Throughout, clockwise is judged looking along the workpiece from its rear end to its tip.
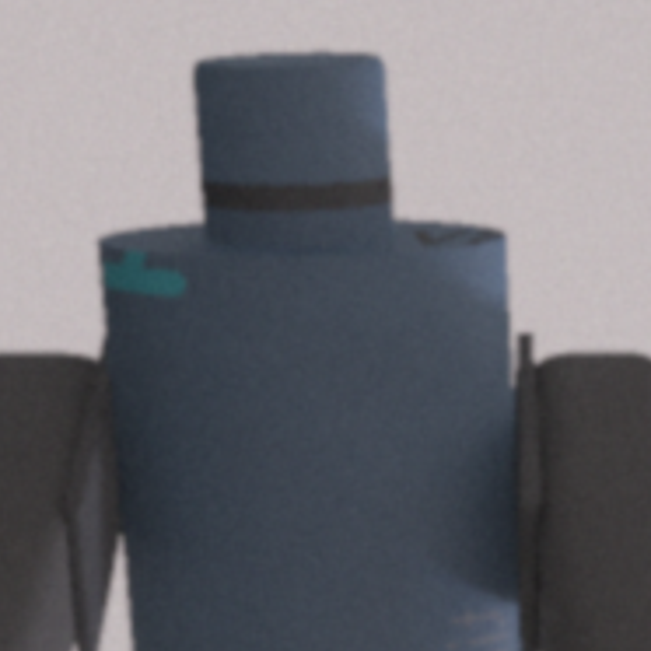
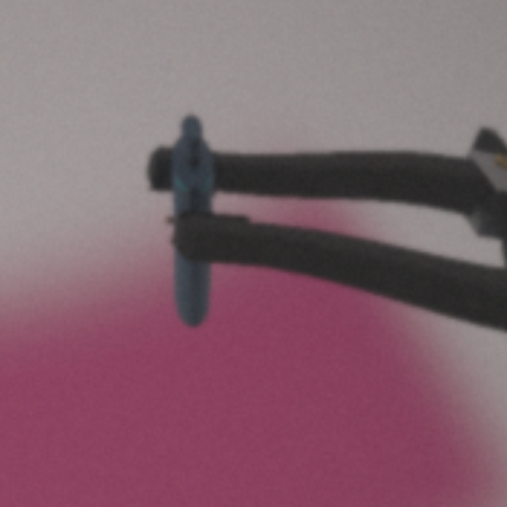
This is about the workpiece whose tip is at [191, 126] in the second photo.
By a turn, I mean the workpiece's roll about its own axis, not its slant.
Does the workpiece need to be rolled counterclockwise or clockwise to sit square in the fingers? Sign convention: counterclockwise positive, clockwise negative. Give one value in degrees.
-12.7
